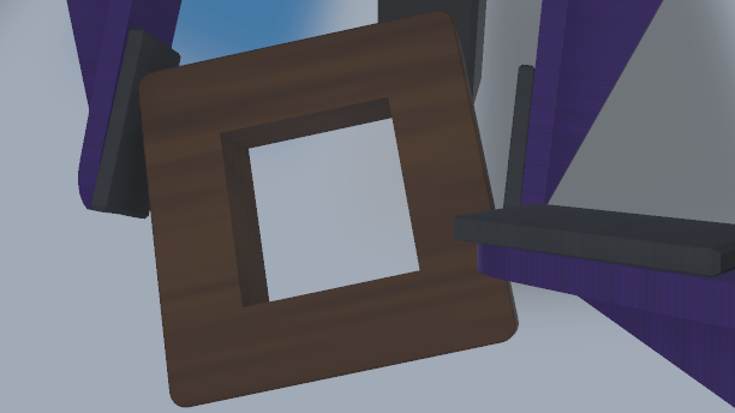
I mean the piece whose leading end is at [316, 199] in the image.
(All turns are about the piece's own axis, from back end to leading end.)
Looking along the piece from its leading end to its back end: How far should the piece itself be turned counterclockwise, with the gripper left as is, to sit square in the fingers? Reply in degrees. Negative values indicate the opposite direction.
-18
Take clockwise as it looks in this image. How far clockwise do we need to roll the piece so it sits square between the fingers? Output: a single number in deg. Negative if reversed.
18
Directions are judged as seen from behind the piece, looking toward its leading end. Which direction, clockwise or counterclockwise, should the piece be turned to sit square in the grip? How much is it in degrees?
18 degrees counterclockwise
